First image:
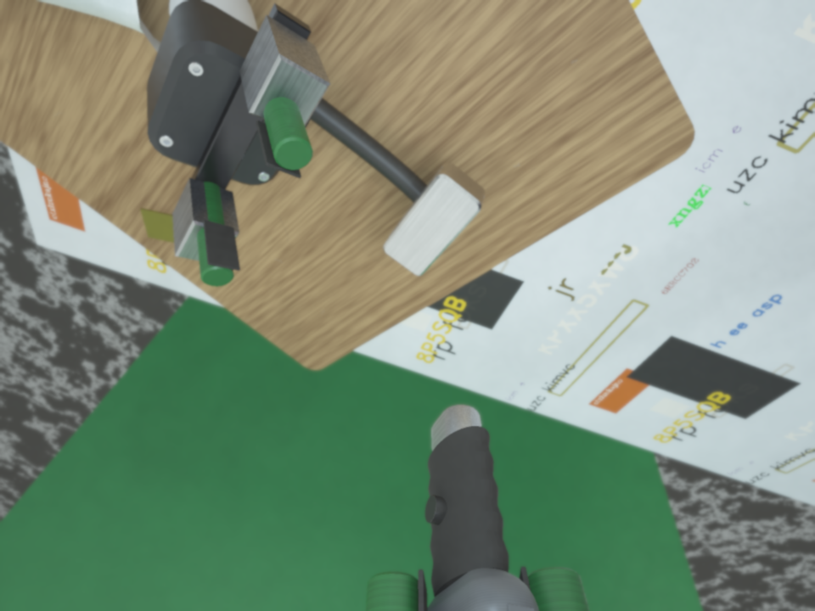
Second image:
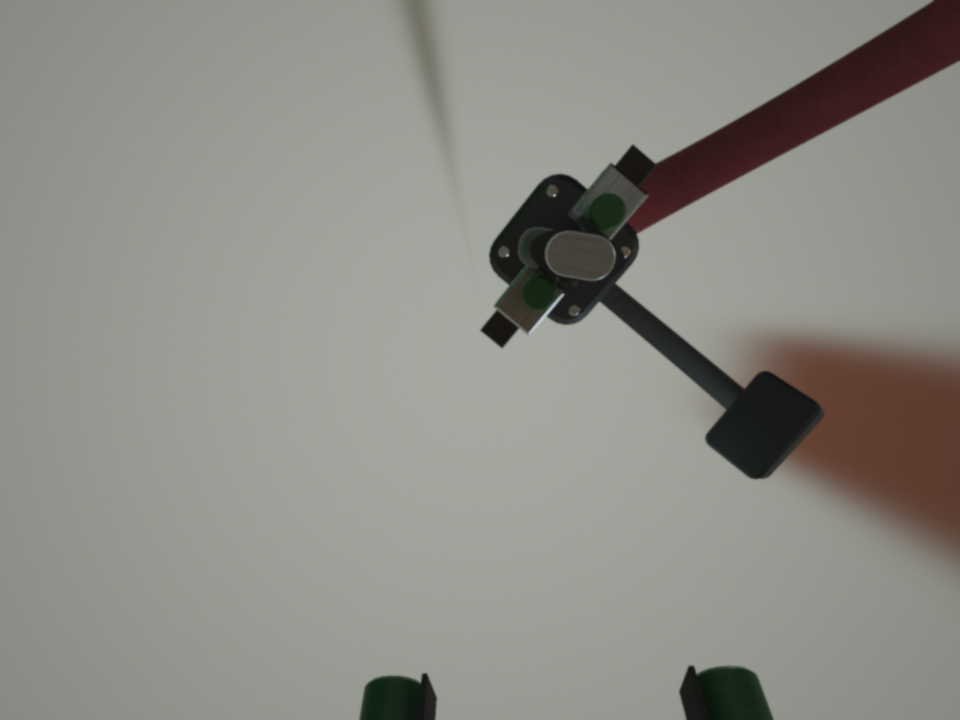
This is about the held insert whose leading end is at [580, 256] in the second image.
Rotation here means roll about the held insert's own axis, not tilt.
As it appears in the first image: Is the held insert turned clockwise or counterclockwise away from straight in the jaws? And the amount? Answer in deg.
Clockwise, 30°
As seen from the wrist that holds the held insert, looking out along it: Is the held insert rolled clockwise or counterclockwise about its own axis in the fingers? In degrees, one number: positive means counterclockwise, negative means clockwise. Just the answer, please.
-30
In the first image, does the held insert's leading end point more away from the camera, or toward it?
Away
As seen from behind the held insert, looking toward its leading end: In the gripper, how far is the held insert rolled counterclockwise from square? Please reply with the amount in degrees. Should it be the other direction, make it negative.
-30
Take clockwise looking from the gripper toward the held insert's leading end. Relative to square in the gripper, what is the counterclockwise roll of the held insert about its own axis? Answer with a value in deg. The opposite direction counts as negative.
-30
